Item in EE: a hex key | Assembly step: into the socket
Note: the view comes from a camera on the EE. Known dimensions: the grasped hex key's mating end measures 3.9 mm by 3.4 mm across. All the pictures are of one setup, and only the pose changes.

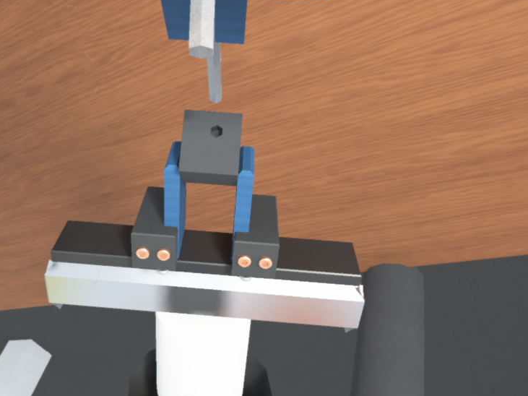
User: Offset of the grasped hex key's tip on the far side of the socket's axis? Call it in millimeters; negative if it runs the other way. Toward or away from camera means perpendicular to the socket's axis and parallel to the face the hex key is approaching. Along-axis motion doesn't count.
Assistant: -0.2

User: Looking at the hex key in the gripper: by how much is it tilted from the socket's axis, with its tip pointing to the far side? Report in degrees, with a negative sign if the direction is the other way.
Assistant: 0
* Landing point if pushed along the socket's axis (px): (216, 131)

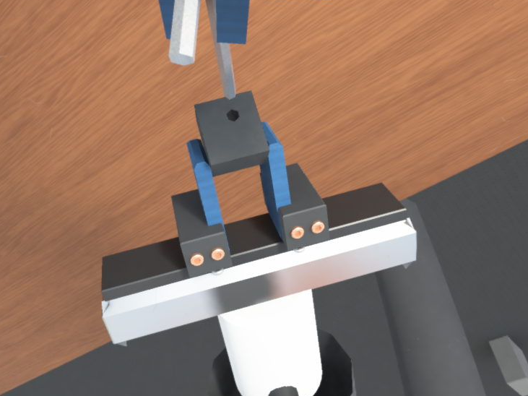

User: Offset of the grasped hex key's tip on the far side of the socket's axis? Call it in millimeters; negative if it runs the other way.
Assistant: -3.2

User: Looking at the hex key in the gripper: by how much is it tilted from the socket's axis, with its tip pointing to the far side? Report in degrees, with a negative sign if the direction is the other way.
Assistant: +1
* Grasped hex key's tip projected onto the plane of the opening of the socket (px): (229, 123)

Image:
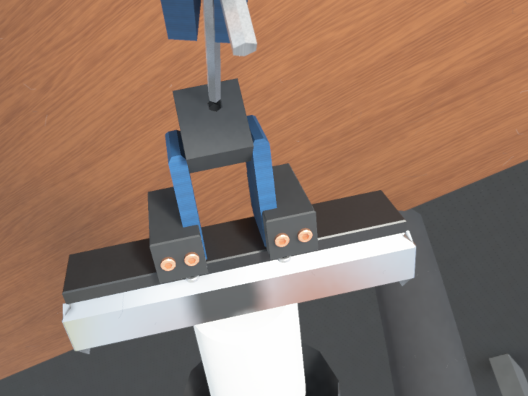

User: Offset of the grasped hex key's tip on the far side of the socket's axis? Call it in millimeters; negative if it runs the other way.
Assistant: +0.1

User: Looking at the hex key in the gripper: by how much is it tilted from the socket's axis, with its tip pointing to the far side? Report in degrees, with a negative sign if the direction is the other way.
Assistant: 0
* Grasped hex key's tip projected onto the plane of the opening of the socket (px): (214, 104)

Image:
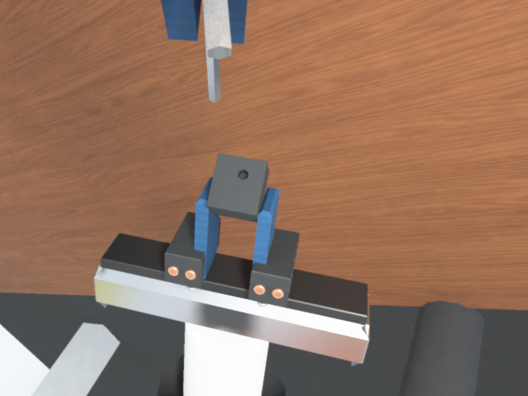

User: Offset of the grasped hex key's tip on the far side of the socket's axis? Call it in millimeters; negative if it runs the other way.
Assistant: +7.1

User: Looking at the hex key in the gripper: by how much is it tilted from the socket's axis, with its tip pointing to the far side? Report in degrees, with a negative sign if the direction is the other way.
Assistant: +3
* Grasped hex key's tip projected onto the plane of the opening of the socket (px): (236, 159)

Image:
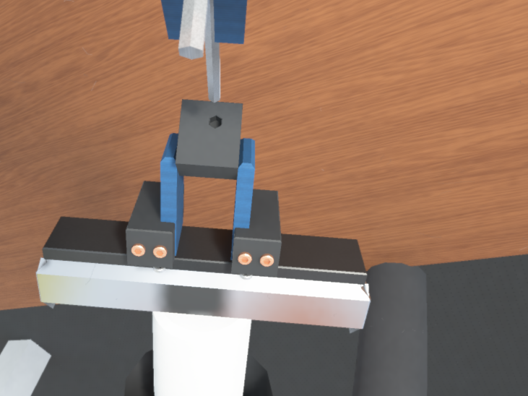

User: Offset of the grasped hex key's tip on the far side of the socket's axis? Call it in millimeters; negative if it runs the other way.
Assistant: 0.0

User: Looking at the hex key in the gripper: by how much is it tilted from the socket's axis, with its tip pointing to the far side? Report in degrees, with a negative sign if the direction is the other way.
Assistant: 0
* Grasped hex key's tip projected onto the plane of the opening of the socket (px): (215, 121)

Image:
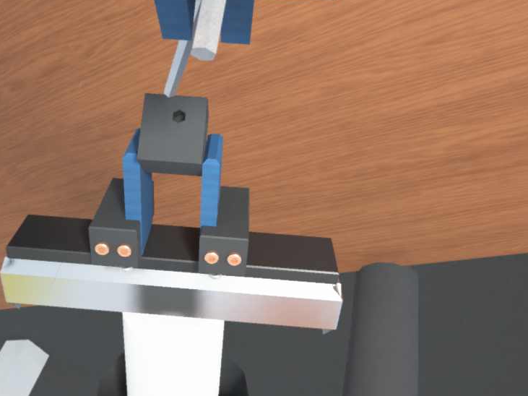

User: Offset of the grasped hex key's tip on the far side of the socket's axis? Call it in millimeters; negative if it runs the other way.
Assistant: +1.6

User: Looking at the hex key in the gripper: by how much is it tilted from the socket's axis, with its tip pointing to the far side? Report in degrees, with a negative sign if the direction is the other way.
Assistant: +4
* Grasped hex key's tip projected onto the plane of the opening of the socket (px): (174, 112)

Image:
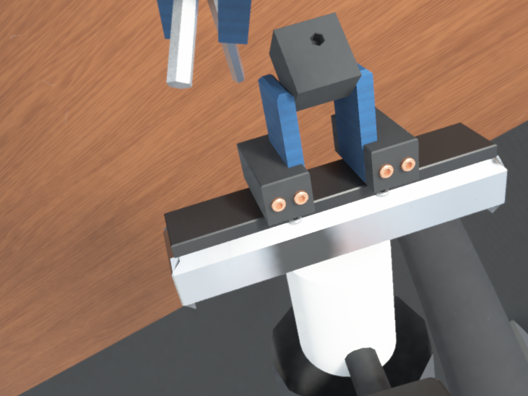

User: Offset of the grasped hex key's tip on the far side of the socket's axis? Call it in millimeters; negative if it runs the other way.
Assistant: -20.1

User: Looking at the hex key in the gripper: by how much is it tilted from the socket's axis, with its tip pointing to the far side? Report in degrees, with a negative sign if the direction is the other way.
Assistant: +8
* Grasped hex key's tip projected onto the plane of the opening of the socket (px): (238, 82)

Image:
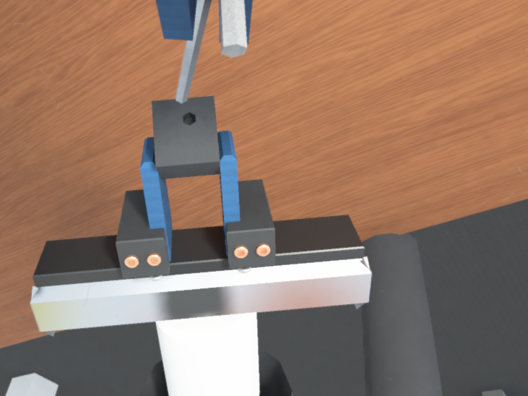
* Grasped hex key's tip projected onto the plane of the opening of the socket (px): (185, 118)
